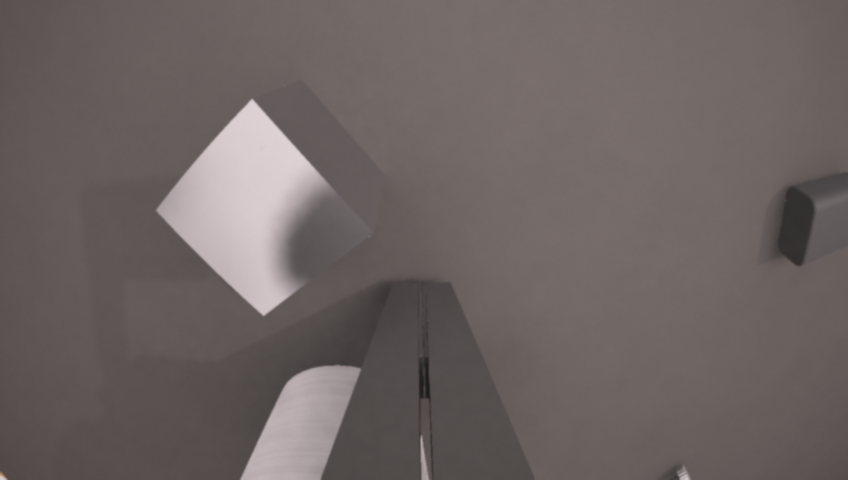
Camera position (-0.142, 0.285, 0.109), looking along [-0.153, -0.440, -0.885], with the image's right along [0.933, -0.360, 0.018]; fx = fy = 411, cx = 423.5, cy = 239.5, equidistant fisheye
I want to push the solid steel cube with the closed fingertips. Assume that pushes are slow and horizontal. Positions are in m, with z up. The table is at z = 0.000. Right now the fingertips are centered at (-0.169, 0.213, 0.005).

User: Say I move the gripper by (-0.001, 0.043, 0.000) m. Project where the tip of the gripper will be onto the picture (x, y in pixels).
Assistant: (361, 182)

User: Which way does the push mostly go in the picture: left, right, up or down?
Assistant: up

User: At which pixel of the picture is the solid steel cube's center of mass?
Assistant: (279, 189)

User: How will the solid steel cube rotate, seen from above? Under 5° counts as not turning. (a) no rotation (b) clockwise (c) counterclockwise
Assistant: c

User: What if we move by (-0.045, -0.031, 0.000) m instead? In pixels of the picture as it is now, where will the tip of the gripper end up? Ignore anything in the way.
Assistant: (341, 395)

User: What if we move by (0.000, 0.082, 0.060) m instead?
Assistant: (171, 65)
